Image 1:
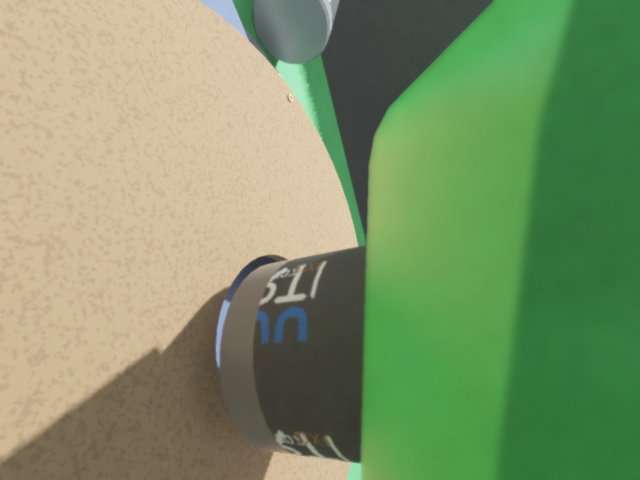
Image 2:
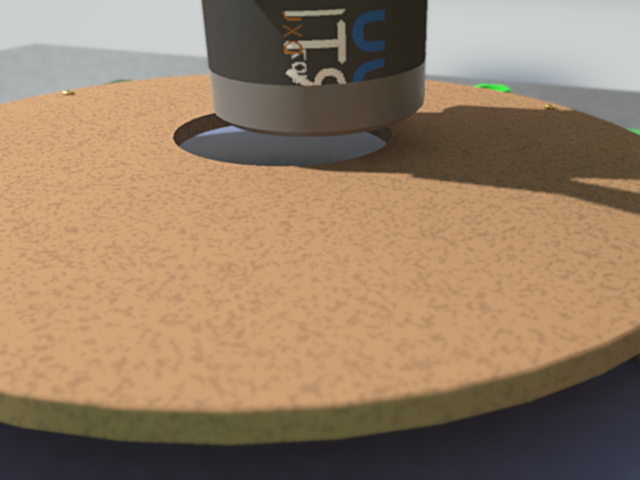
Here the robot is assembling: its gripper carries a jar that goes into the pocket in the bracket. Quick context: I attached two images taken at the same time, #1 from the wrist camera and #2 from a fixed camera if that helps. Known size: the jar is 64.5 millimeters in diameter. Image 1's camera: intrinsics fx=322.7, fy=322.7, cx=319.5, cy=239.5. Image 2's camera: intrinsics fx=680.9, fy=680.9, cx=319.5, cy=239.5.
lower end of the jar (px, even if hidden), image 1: x=279, y=349
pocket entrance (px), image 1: x=278, y=335
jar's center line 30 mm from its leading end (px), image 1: x=352, y=345
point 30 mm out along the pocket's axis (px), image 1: x=342, y=335
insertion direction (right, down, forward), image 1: [-0.87, 0.14, 0.47]
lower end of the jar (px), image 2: x=318, y=106
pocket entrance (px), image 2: x=283, y=131
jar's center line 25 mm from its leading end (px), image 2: x=315, y=22
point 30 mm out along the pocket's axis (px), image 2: x=281, y=35
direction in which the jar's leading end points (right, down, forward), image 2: [0.04, 0.89, 0.45]
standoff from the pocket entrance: 10.0 mm
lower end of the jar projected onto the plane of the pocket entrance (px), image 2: x=318, y=137
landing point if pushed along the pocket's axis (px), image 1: x=258, y=348
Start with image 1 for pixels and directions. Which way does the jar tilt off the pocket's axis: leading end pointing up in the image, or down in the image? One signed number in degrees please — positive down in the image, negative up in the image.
3
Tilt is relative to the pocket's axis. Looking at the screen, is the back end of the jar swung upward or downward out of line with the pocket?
upward
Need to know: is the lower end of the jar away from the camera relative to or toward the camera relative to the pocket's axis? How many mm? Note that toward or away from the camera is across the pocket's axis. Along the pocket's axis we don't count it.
toward, 12.6 mm
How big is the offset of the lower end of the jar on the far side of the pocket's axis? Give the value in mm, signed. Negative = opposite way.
-12.6
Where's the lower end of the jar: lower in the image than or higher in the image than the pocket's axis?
lower
